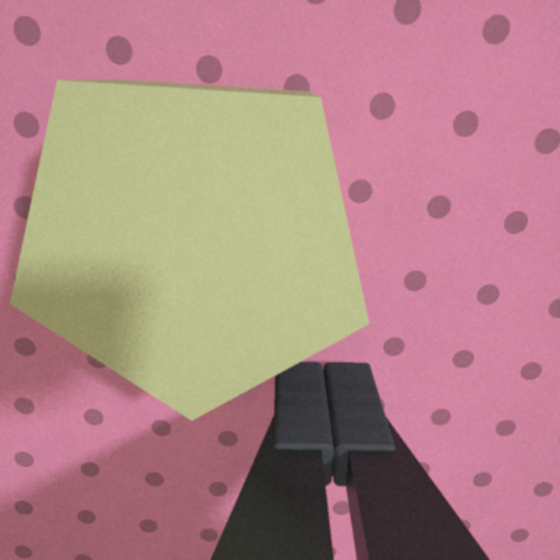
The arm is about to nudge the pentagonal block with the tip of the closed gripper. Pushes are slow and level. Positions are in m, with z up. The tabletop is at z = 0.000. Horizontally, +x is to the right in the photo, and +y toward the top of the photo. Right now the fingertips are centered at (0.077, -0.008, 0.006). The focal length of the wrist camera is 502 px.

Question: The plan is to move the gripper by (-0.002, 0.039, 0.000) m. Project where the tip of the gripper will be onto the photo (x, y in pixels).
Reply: (317, 204)

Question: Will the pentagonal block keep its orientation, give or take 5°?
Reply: No

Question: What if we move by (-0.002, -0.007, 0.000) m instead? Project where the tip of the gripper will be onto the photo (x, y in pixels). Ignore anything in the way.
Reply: (310, 404)

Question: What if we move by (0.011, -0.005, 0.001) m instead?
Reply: (370, 398)

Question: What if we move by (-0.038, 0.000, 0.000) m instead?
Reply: (151, 378)

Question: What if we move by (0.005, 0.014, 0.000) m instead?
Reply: (349, 321)

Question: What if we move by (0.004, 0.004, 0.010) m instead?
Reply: (346, 390)
